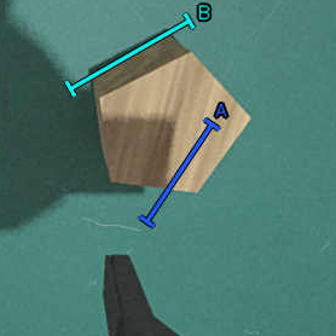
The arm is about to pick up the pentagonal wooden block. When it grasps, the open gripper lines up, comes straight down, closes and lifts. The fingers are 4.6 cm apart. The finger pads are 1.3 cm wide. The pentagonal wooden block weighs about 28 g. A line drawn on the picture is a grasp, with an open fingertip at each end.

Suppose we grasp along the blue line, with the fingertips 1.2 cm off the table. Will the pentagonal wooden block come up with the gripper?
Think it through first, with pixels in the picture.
Open fingertips: (146, 221) and (211, 124)
Way in: a finger hits the pentagonal wooden block at (214, 133).
Answer: No
